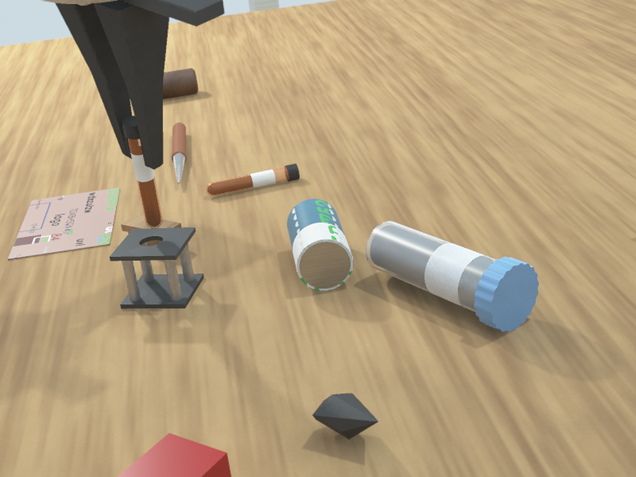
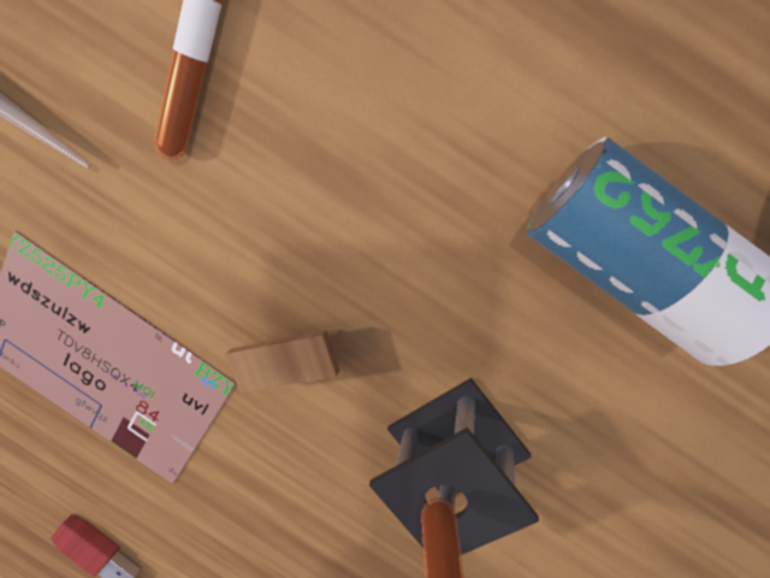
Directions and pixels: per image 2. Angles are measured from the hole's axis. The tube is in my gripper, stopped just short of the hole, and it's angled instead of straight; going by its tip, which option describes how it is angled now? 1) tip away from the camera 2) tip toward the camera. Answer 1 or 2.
2

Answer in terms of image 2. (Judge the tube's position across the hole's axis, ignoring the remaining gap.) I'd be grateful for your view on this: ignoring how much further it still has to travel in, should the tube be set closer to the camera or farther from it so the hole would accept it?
farther

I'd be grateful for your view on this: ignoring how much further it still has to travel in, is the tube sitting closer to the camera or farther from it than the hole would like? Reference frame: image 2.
closer

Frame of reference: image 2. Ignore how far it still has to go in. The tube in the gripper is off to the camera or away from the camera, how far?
To the camera, 4.3 mm.

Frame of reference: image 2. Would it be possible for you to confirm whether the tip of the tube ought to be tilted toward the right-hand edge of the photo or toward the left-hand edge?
It ought to be tilted toward the right-hand edge.

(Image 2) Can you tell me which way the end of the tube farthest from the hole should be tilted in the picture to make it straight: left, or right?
Left

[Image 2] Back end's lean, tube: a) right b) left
a

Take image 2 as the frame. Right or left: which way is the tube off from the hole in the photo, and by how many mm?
Left, 2.1 mm

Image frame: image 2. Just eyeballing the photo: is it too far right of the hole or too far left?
It's too far left.

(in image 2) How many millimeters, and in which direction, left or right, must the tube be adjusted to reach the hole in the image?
2.1 mm, right
